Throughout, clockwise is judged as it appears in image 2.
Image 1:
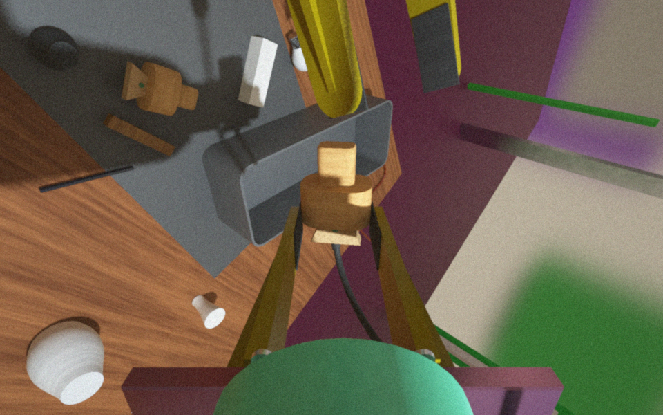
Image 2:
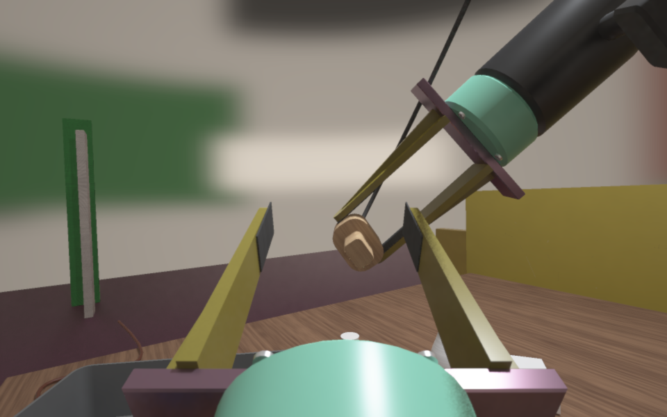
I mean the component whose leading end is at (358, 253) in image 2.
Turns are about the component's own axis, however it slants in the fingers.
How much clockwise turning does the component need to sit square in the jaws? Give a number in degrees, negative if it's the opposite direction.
-7

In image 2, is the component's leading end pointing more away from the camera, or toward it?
toward
